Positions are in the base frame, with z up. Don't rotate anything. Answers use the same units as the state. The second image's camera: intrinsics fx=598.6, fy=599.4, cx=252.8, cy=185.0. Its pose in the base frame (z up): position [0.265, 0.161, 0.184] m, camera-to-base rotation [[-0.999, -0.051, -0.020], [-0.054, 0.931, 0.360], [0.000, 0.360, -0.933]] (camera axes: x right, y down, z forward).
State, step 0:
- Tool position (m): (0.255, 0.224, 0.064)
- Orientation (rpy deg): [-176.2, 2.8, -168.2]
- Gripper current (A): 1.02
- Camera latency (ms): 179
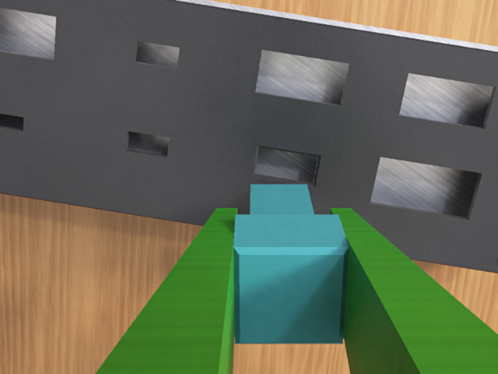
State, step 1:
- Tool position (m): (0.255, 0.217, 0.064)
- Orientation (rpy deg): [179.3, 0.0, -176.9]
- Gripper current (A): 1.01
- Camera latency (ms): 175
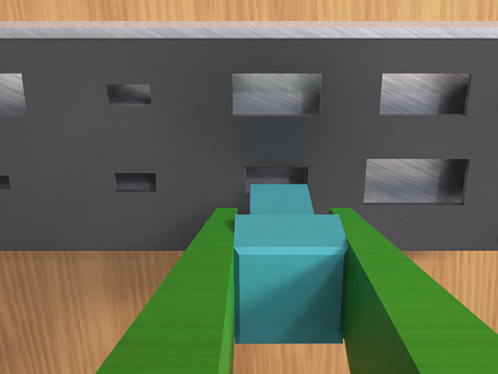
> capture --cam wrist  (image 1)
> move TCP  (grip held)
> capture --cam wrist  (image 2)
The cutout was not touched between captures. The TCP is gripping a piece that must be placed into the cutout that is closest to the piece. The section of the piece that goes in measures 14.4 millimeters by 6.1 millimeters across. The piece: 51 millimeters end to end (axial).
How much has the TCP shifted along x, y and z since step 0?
(0.000, -0.007, 0.000)

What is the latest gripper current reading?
1.01 A

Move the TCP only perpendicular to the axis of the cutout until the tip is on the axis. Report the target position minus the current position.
(0.000, 0.000, 0.000)
